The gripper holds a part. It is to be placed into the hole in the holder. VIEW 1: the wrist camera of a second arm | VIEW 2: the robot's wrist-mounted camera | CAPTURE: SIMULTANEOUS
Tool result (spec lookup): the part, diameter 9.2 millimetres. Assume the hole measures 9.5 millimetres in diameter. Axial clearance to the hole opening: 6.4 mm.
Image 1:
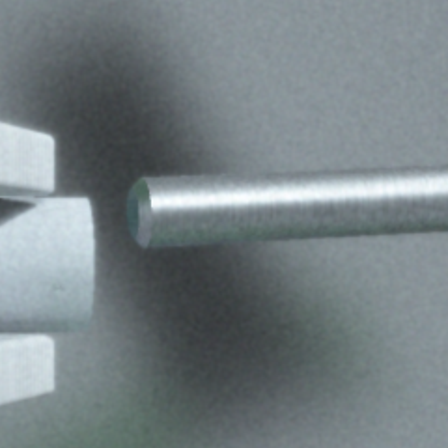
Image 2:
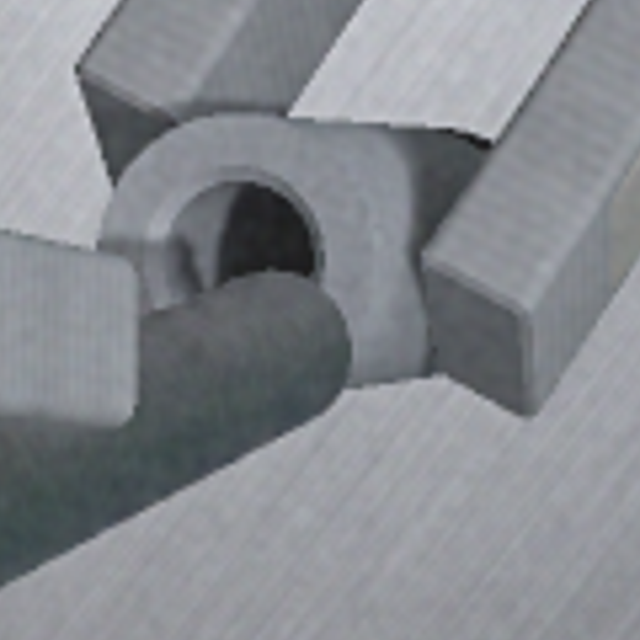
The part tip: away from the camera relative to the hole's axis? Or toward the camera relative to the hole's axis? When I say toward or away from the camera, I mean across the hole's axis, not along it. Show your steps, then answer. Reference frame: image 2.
Image 2: tip at x=281, y=346, hole at x=233, y=260
Image 1: tip at x=132, y=213, hole at x=85, y=265
Let g be the gap along the axis, d the offset away from image 2's camera, and s the offset downward in image 2
s ≈ 5.3 mm
In image 2 it looks -2.6 mm out along the axis: 0.32 g + 0.95 d - 0.03 s = -2.6
In image 1 it looks 6.1 mm out along the axis: 0.99 g - 0.06 d - 0.1 s = 6.1
Solving: g = 6.4 mm, d = -4.7 mm
Final answer: toward
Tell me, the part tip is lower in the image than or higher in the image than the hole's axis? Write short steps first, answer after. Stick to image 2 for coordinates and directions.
Tip at x=281, y=346, hole at x=233, y=260
Gap along the axis ≈ 6.4 mm
Pushed straight in, it lands at x=314, y=343
Its miss has a component of 88.6 px down in the image
Scale that way ≈ 16.86 px/mm
Offset = 88.6 / 16.86 = 5.3 mm
Final answer: lower
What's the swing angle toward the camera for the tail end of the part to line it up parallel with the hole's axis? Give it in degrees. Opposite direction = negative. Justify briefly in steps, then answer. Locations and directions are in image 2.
If it were straight, the part would be seen about 18° from end-on
It's seen about 19° from end-on
Its tail end leans 19 - 18 = 1° away from the camera, so its tip points toward the camera
Final answer: 1
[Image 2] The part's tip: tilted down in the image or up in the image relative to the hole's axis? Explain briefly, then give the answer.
Tip at x=281, y=346
30 mm back along its center line: x=102, y=430
If it were straight, that would be at x=99, y=366
The difference has a component of 63.7 px down in the image
At about 19.82 px/mm, that's 63.7 / 19.82 = 3.2 mm
Its tail end leans asin(3.2 / 30) = 6° that way, so its tip points up in the image
Final answer: up
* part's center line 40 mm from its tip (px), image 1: x=422, y=199
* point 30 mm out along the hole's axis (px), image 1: x=316, y=265
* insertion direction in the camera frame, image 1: [-1.00, 0.00, -0.04]
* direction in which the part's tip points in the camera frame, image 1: [-0.99, 0.05, -0.13]
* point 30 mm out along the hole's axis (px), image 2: x=51, y=267
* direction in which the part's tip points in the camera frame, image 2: [0.41, -0.19, 0.89]
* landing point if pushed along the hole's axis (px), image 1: x=84, y=213
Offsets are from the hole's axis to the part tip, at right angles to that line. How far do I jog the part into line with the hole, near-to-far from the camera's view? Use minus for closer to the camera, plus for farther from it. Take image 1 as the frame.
-2.1 mm
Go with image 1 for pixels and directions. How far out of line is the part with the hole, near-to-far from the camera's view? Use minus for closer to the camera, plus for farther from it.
+2.1 mm
